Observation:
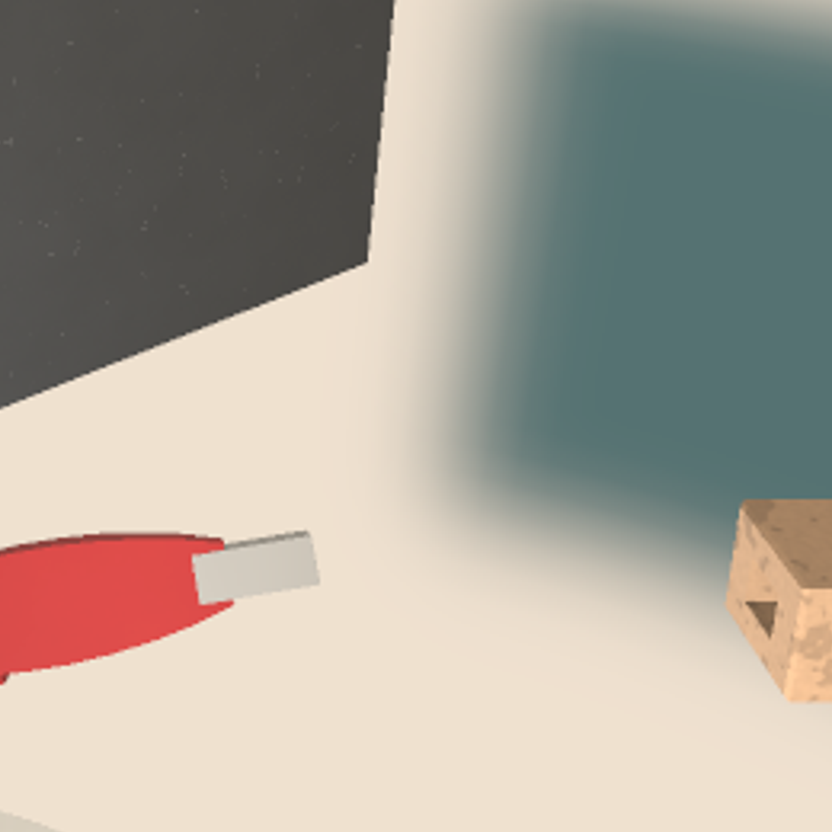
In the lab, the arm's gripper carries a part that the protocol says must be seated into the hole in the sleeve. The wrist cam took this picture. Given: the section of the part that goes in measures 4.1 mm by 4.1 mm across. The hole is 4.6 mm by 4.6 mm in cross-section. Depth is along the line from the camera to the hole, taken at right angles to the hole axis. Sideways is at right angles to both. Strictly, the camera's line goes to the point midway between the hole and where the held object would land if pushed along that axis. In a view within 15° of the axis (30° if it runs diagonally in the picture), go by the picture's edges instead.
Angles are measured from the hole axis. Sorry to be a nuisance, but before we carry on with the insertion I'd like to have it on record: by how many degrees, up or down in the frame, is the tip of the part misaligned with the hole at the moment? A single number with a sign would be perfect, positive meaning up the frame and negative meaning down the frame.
+8°

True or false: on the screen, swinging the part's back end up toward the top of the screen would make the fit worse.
False

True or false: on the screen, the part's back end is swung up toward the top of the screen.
False

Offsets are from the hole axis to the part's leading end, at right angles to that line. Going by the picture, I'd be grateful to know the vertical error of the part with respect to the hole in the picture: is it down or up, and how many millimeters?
Up, 4.0 mm

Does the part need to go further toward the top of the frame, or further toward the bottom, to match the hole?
Further toward the bottom

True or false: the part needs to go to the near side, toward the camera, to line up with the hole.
True

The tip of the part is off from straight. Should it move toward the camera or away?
away
